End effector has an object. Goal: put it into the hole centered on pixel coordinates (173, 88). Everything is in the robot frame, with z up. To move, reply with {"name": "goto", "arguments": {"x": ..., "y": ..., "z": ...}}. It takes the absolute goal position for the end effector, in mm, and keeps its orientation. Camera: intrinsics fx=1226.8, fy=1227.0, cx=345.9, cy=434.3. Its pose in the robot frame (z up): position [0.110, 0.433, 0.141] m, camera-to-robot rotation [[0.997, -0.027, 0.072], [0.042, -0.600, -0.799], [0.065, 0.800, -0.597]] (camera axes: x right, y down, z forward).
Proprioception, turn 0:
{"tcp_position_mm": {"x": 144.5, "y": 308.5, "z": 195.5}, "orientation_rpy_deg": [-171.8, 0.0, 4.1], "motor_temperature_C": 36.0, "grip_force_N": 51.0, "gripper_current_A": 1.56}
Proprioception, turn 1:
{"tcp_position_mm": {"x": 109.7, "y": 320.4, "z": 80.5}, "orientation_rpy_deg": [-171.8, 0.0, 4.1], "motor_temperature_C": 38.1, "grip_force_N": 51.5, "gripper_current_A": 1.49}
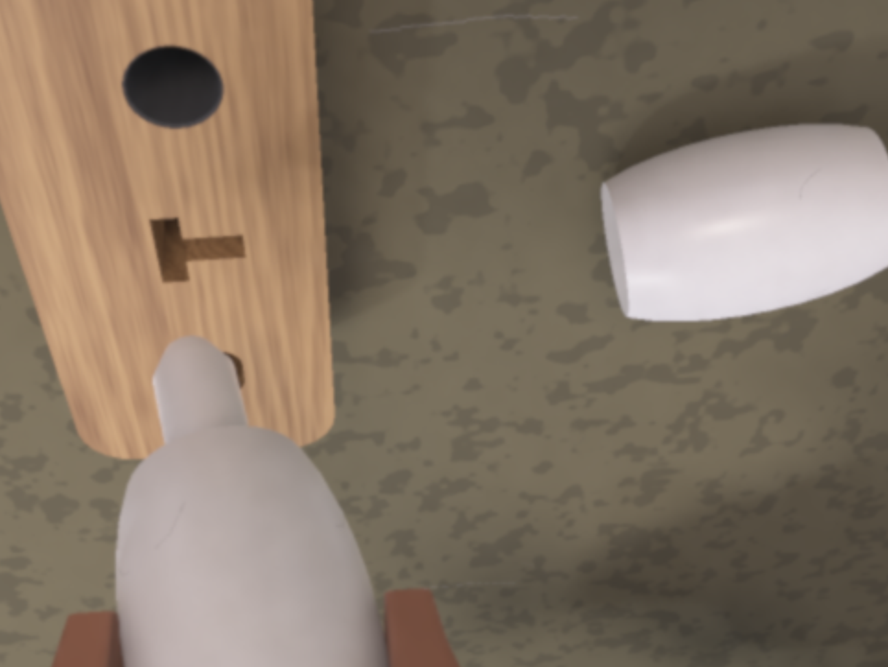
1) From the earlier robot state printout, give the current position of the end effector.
{"x": 109.7, "y": 320.4, "z": 80.5}

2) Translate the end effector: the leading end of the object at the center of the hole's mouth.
{"name": "goto", "arguments": {"x": 109.0, "y": 342.4, "z": 58.8}}

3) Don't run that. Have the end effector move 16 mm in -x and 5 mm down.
{"name": "goto", "arguments": {"x": 93.7, "y": 320.4, "z": 75.5}}
